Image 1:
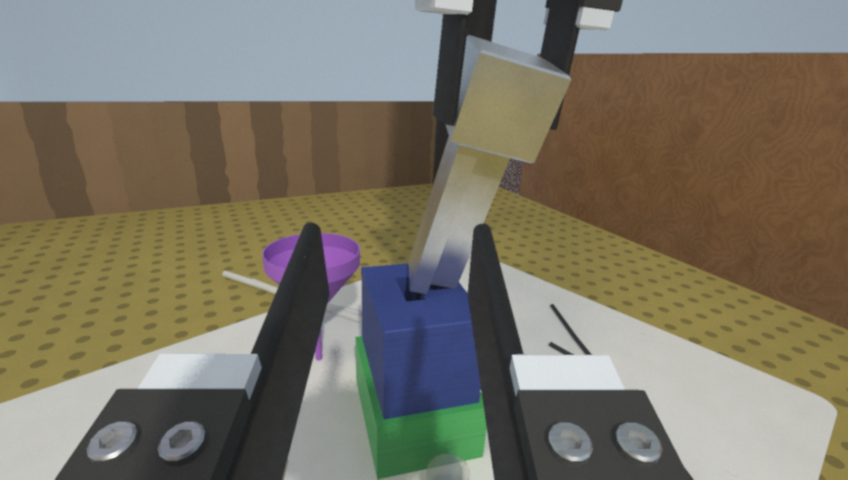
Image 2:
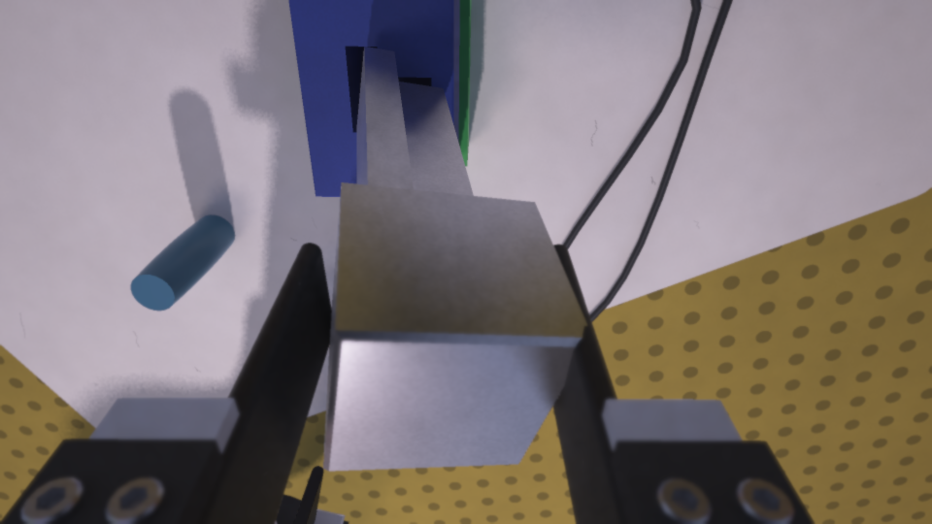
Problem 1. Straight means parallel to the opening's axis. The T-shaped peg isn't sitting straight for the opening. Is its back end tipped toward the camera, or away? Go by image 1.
Toward
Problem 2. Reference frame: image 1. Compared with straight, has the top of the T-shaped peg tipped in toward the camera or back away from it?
It has tipped 10 degrees in toward the camera.
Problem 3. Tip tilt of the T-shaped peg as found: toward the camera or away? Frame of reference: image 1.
As found, the tip is tilted 10° away from the camera.
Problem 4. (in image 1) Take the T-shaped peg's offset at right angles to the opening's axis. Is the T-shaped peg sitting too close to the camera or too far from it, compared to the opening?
Too far
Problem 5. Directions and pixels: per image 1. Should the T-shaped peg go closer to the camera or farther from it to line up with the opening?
Closer
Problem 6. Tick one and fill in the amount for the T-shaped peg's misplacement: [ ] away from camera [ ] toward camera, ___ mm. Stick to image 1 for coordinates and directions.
Away from camera, 1.3 mm
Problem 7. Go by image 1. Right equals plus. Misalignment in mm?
4.1 mm
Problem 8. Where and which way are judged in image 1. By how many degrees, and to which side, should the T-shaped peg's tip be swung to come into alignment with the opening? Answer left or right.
14 degrees, right
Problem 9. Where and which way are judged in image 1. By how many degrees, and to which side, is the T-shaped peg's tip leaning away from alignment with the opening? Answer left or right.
14 degrees, left
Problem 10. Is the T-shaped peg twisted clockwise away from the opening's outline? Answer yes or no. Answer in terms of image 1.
Yes
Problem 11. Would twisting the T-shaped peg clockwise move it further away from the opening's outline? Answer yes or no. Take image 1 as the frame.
Yes
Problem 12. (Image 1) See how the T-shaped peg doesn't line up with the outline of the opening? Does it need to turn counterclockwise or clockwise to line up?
counterclockwise
